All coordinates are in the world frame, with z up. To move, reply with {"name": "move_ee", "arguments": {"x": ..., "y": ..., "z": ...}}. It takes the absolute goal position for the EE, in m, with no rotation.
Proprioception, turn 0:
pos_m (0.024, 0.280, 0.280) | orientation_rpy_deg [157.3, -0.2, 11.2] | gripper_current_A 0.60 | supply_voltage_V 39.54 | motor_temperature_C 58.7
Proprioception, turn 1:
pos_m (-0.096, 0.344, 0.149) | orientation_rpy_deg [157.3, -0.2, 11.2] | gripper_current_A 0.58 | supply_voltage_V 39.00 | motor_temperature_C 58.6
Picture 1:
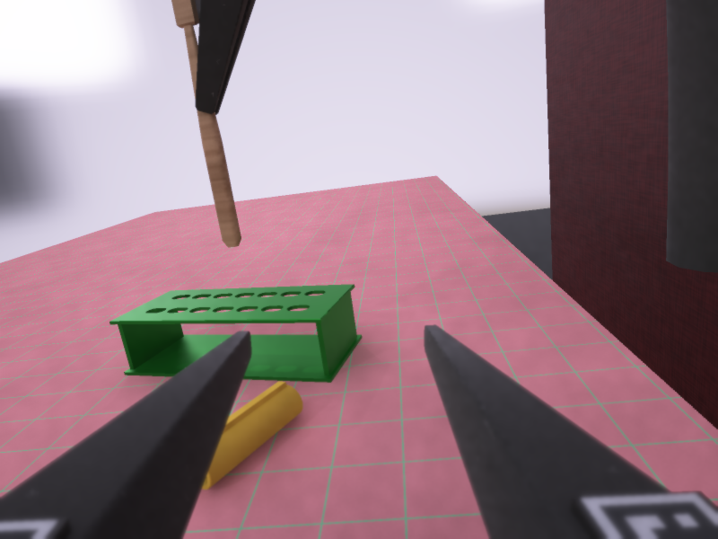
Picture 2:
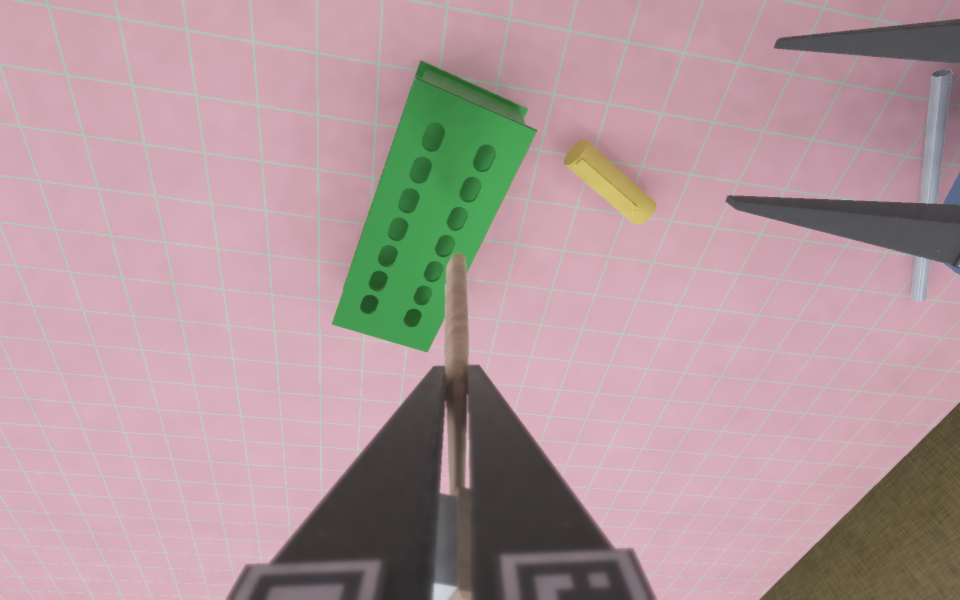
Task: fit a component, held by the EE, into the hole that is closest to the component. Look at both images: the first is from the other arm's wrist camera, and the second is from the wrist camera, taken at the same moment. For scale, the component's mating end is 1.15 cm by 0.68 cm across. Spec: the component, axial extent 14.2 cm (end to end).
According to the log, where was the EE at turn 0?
(0.024, 0.280, 0.280)
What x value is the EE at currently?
-0.096 m
